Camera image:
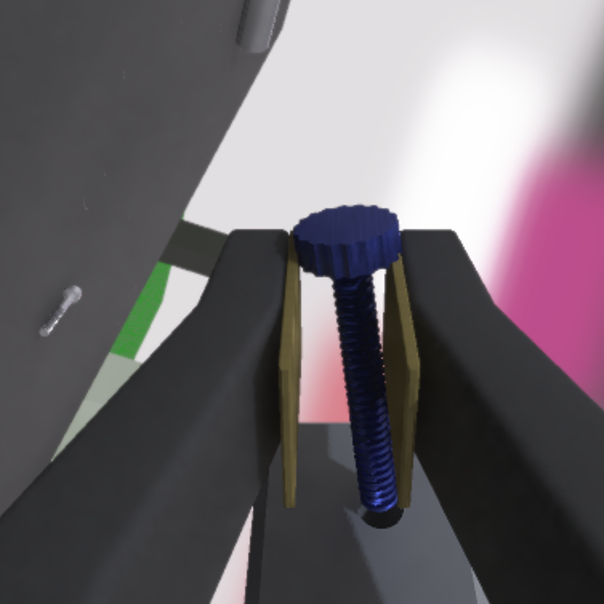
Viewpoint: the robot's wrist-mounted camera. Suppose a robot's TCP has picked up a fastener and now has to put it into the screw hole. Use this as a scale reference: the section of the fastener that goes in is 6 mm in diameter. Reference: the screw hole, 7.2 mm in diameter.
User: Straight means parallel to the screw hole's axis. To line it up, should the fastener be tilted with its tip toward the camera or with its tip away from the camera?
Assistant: Tilt it 13° with its tip away from the camera.
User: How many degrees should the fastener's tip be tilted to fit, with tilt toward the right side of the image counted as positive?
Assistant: -9°
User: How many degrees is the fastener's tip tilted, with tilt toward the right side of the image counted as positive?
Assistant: 9°
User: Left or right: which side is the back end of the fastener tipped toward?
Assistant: Left
